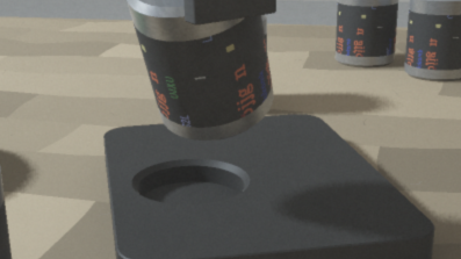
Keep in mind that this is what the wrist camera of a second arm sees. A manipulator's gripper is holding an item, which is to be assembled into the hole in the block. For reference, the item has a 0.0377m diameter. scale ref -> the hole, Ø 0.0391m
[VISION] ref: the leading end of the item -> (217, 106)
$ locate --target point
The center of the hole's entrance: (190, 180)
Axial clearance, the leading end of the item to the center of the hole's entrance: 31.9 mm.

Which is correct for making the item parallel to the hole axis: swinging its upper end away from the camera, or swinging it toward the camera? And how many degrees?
22 deg away

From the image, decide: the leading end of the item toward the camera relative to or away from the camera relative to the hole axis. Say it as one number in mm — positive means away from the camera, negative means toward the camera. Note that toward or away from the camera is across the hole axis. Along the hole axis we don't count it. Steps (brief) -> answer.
Lower end at (217, 106), hole at (190, 180)
Gap along the axis ≈ 31.9 mm
Pushed straight in, it lands at (218, 195)
Its miss has a component of 15.7 px toward the camera
Scale that way ≈ 1.11 px/mm
Offset = 15.7 / 1.11 = 14.1 mm
=> -14.1

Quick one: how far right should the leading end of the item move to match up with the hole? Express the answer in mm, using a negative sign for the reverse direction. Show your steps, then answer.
Lower end at (217, 106), hole at (190, 180)
Gap along the axis ≈ 31.9 mm
Pushed straight in, it lands at (218, 195)
Its miss has a component of 27.6 px right
Scale that way ≈ 2.82 px/mm
Offset = 27.6 / 2.82 = 9.8 mm
=> -9.8

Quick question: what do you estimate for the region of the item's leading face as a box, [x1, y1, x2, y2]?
[167, 75, 268, 140]

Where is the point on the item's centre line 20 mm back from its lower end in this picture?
(206, 57)

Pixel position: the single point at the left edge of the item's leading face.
(167, 114)

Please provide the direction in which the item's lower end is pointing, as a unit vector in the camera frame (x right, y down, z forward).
[0.21, 0.73, 0.65]
